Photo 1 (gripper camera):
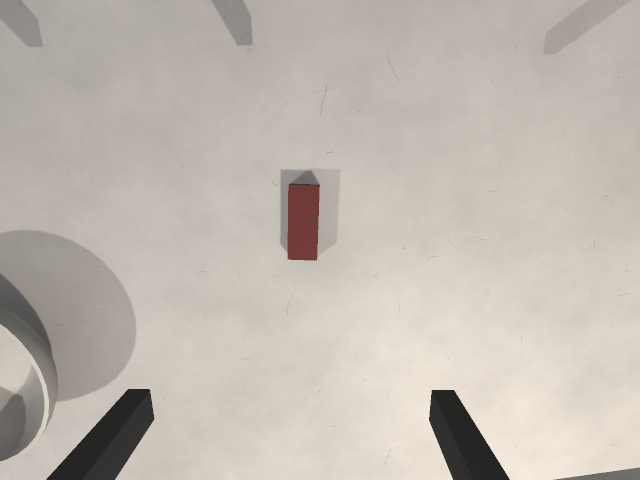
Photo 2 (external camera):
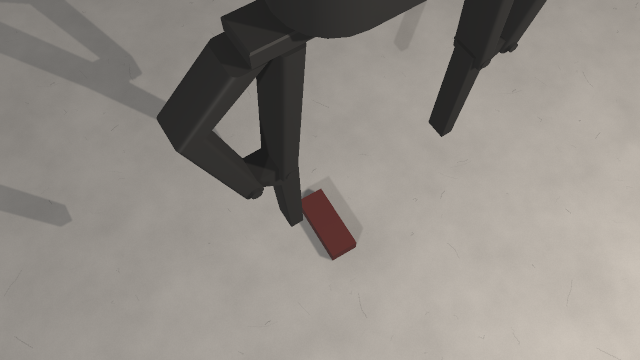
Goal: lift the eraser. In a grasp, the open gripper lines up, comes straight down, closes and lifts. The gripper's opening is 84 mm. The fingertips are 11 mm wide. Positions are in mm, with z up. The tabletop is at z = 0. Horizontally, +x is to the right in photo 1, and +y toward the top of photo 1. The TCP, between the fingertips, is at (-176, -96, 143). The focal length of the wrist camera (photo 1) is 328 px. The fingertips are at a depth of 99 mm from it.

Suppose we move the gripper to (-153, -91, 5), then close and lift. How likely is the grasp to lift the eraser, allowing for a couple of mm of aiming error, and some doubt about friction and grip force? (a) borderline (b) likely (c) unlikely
c

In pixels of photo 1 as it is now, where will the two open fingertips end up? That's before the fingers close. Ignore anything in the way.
(282, 257) and (401, 257)

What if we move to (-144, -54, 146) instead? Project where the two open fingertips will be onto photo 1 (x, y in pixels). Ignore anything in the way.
(247, 279) and (570, 279)

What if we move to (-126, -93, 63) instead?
(318, 292) and (475, 292)

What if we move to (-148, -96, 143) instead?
(242, 405) and (522, 406)
